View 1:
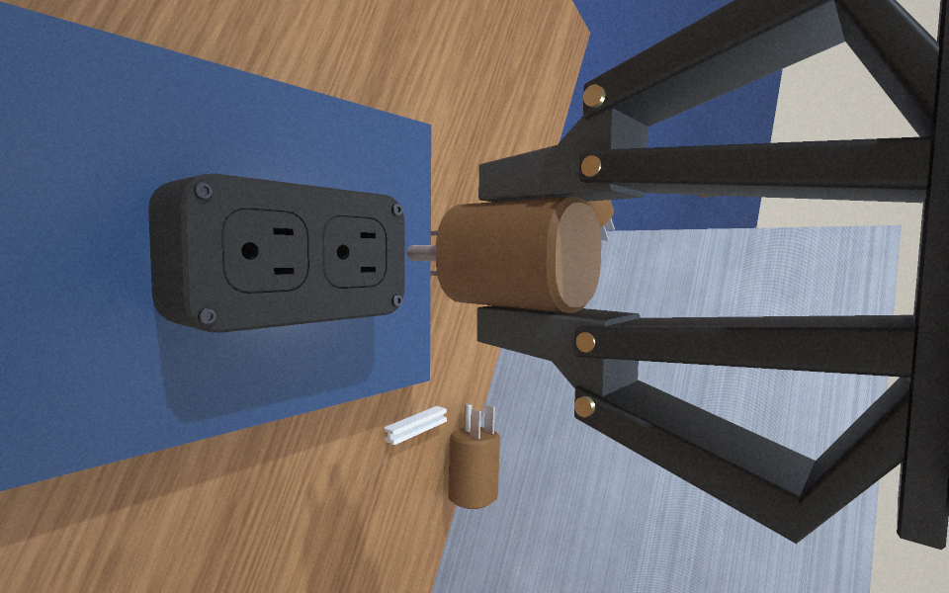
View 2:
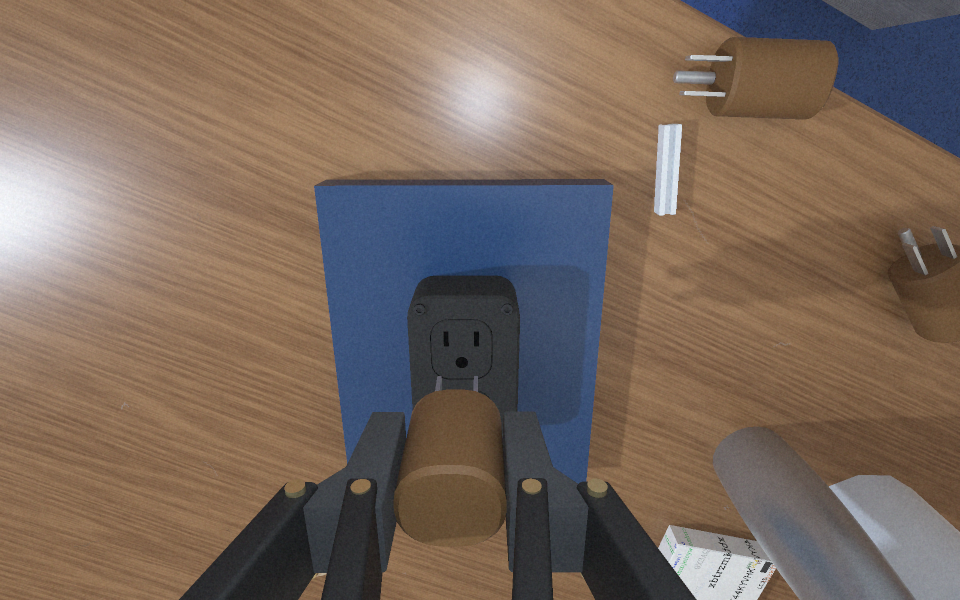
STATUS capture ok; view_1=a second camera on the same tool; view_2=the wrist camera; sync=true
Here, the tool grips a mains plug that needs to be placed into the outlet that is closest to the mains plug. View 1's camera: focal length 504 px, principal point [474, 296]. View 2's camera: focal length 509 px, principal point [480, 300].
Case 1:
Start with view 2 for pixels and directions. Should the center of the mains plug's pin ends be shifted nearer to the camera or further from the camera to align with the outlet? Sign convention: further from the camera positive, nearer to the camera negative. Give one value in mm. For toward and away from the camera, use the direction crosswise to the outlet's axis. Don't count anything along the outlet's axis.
0.0
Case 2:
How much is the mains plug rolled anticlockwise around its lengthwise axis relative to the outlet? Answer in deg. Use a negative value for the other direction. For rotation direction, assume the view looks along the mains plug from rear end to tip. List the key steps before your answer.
Across its tip, its midline runs from [438, 396] to [478, 395]
Matched to the outlet, that would run from [438, 396] to [478, 395]
So it's rolled about 0°
So: 0
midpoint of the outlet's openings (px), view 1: [356, 252]
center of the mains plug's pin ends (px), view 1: [425, 253]
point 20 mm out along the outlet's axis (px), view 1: [392, 252]
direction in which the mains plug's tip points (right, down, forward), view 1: [-0.77, -0.07, 0.64]
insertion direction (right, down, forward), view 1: [-0.76, -0.06, 0.64]
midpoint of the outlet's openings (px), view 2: [461, 350]
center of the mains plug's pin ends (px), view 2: [458, 395]
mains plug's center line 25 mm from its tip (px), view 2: [455, 439]
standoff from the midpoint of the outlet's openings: 35.6 mm
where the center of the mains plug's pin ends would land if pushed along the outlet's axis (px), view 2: [461, 350]
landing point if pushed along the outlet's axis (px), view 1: [356, 252]
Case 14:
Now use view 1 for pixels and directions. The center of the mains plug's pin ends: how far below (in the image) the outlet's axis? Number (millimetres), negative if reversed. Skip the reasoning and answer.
0.0
